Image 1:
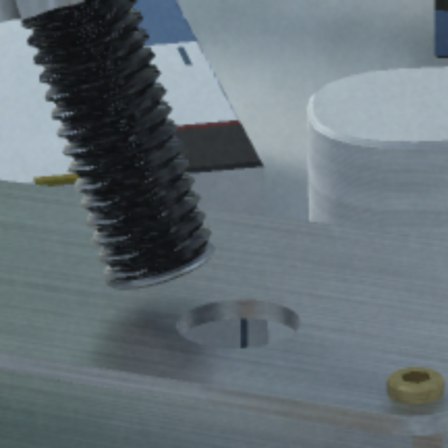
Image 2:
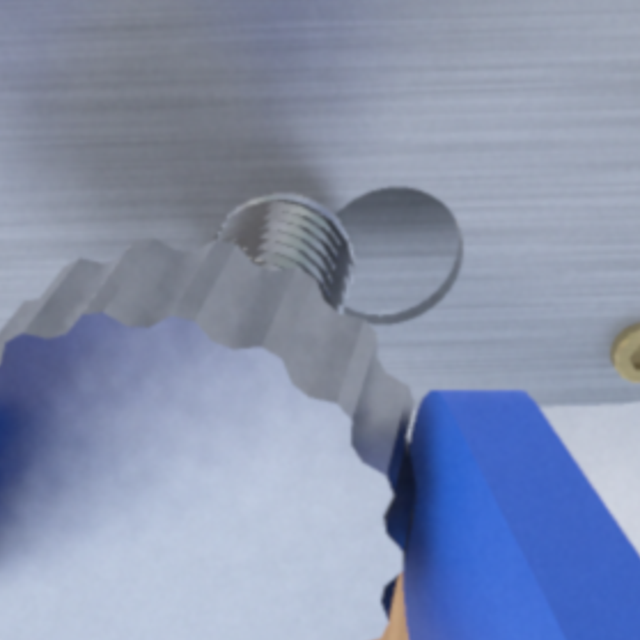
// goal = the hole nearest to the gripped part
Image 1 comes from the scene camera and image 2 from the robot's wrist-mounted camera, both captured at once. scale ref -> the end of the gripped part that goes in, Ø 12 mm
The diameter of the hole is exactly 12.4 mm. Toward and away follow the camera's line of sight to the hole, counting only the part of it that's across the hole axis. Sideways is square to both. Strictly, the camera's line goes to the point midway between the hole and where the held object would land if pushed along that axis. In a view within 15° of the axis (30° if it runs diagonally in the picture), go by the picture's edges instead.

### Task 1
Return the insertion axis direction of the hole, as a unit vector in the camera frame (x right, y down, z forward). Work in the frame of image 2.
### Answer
[0.00, -0.54, 0.84]

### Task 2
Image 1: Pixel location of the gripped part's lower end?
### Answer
(161, 268)

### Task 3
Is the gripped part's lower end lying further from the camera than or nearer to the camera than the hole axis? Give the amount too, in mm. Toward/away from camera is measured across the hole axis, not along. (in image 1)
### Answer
5.7 mm further

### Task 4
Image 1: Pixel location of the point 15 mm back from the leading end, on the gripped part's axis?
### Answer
(116, 129)

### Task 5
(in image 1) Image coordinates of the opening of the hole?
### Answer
(238, 323)

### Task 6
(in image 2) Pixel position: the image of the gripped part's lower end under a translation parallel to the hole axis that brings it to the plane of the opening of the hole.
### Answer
(280, 241)

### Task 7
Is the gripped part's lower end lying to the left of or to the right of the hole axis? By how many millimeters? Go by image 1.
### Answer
7.6 mm left

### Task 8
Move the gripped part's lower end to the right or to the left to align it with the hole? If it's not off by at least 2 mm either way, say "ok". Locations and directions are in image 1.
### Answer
right

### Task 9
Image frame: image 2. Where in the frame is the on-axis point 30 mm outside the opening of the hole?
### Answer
(460, 429)

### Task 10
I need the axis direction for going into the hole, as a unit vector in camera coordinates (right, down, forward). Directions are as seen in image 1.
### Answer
[0.06, 0.89, 0.45]

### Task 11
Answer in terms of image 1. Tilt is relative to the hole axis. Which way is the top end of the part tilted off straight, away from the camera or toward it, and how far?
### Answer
Away from the camera, 6 degrees

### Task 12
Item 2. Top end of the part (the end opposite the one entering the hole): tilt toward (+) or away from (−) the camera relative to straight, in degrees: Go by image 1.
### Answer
-6°

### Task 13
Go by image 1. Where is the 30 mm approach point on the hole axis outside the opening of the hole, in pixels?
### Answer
(230, 34)

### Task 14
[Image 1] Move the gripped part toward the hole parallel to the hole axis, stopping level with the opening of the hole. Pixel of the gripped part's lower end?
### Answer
(162, 304)

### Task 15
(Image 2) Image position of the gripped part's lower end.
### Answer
(285, 259)

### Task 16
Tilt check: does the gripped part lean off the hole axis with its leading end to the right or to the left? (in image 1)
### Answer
right

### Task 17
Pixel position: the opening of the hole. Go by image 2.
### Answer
(389, 257)

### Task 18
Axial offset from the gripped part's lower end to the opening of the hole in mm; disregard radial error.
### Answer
3.9 mm
